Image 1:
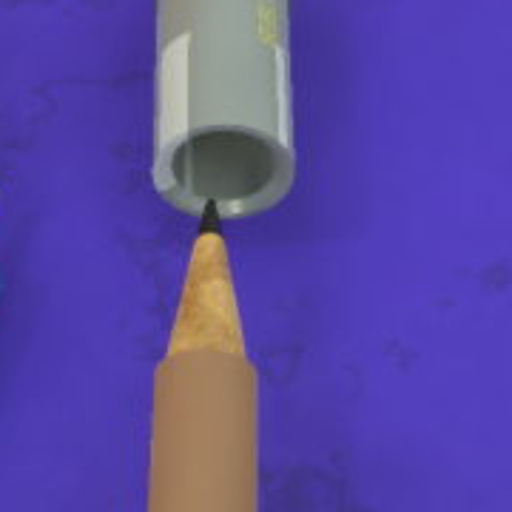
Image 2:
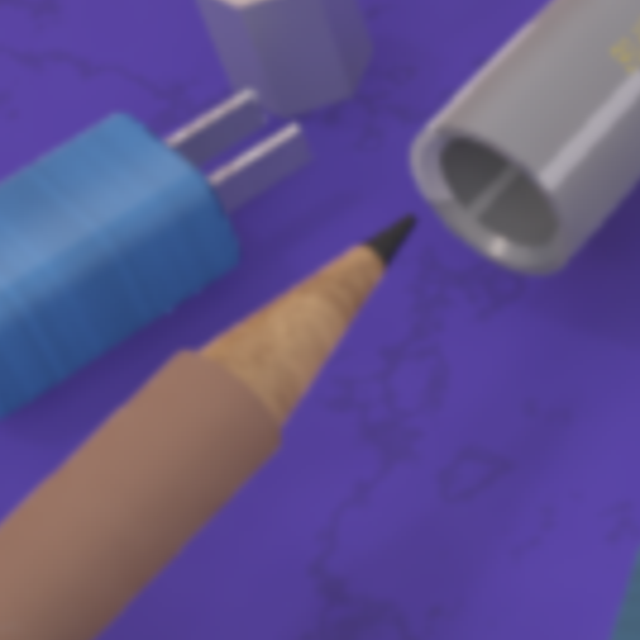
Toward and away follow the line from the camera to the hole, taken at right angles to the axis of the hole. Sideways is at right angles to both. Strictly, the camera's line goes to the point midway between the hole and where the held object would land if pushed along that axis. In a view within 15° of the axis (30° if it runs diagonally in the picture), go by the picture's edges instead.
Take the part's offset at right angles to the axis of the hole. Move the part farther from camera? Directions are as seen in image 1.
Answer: Yes

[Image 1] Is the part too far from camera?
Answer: No

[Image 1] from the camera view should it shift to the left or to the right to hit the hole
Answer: to the right
